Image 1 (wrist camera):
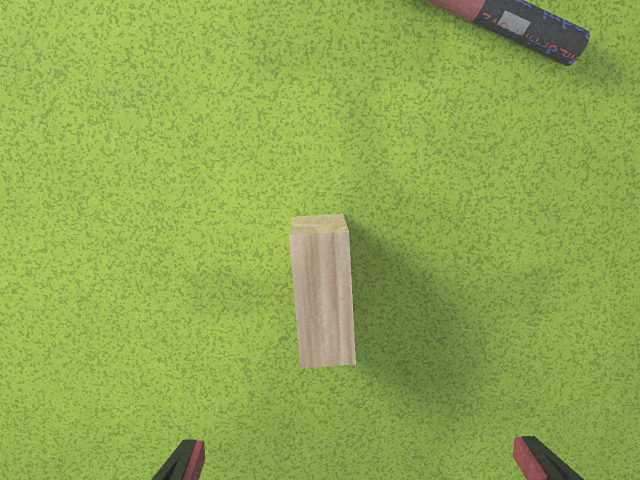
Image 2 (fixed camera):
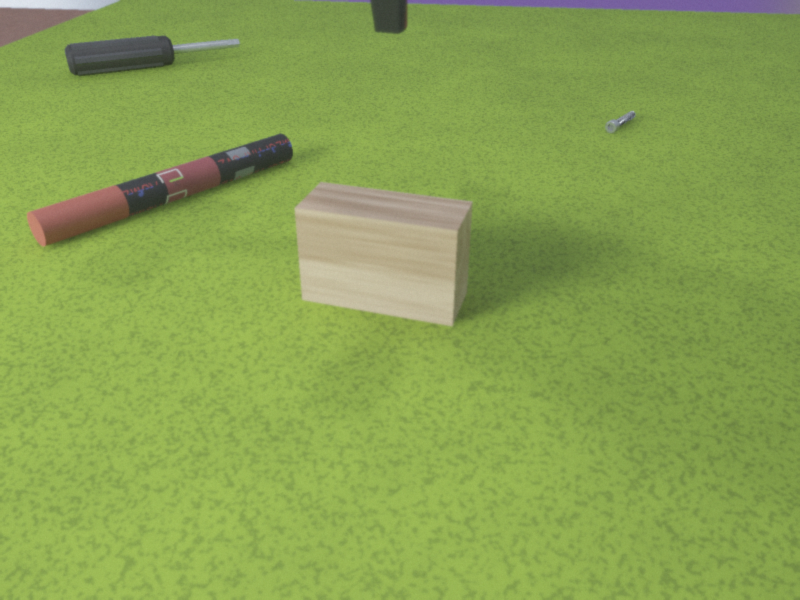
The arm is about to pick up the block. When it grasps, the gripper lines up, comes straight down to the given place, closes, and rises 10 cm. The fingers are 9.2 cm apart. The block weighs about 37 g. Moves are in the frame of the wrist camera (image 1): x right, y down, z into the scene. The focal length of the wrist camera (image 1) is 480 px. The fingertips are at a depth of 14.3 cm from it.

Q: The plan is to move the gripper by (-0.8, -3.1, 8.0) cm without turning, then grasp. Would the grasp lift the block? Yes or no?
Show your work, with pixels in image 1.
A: Open fingertips: (228, 307) and (426, 305)
Their height above the table: 2.6 cm
Way in: clear.
The fingers overlap it by 1.4 cm from their tips.
Width at the pads: 2.4 cm
Once gripped, the pads press on it head-on.
Weight: about 37 g
Center of mass: (322, 286), 0.8 cm horizontally from the middle of where it's gripped
The pads can hold that.
Answer: Yes

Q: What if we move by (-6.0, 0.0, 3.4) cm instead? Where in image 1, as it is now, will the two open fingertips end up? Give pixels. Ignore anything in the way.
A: (63, 409) and (313, 406)

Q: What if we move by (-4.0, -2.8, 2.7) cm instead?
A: (110, 338) and (370, 336)

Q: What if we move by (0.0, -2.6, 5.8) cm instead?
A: (238, 325) and (457, 324)

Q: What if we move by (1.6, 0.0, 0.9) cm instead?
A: (263, 437) and (553, 434)

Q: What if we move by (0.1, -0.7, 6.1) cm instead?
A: (240, 370) and (457, 368)

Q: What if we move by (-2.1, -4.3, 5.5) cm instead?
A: (186, 287) and (408, 285)

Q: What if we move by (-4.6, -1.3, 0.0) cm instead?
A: (49, 406) and (358, 404)

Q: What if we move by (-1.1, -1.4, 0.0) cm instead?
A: (166, 401) and (474, 398)
